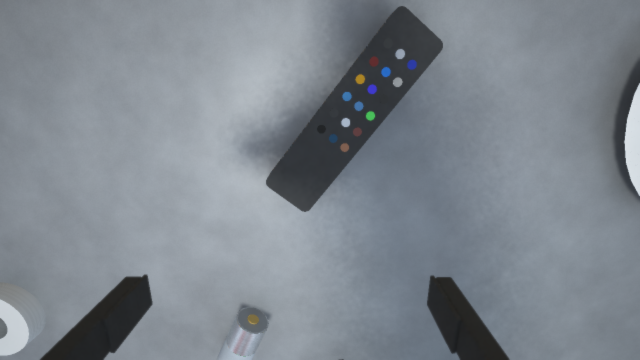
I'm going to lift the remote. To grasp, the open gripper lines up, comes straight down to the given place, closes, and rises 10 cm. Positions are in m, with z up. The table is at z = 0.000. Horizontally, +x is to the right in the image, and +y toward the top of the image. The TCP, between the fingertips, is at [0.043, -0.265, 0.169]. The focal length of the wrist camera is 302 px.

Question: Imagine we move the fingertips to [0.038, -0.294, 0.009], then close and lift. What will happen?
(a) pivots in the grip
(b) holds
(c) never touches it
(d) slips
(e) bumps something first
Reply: d
